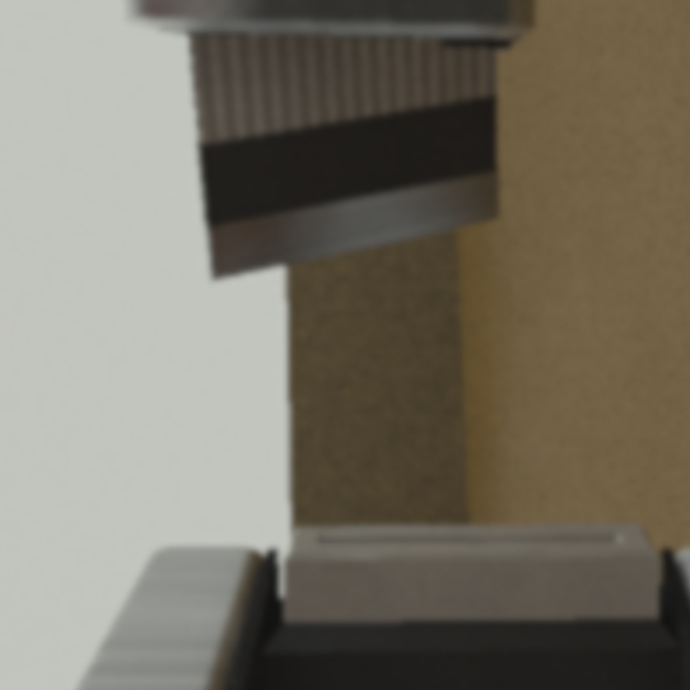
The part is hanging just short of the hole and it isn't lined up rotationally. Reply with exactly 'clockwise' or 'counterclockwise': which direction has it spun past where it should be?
counterclockwise
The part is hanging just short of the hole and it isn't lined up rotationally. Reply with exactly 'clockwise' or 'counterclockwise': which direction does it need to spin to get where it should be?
clockwise
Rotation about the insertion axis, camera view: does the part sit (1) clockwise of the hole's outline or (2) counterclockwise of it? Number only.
2
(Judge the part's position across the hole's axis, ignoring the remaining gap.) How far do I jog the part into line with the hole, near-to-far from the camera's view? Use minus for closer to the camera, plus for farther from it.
+4.6 mm
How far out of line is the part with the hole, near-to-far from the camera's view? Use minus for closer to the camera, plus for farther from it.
-4.6 mm
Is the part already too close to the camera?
Yes
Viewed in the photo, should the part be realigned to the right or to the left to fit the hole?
Right
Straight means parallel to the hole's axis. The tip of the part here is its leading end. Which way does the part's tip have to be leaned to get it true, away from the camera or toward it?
Toward
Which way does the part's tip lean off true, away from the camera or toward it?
Away
